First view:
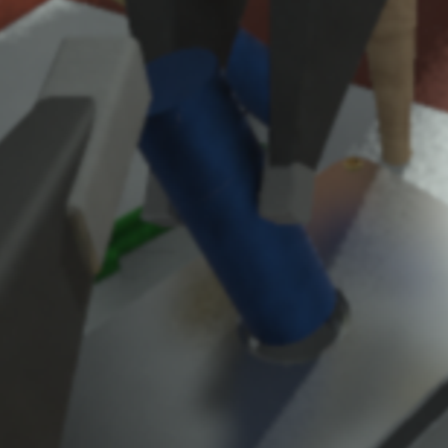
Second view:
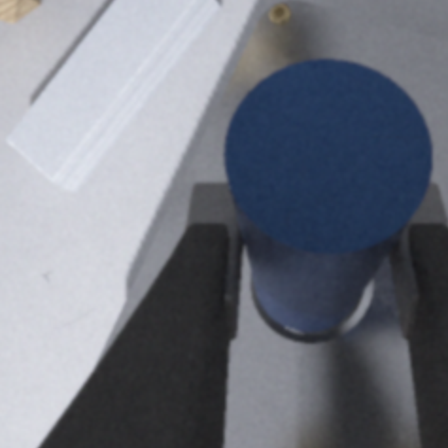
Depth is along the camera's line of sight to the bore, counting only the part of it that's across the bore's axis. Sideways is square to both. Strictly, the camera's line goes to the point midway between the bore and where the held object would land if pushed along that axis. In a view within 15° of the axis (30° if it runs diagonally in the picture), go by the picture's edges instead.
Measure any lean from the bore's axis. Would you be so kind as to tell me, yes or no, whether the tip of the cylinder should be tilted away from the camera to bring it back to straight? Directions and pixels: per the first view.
Yes
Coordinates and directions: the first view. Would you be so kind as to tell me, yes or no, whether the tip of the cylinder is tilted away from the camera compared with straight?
No
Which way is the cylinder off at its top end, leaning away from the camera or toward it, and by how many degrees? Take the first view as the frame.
Away from the camera, 5.1°
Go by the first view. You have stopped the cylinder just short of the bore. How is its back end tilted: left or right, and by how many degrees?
Left, 15.0°
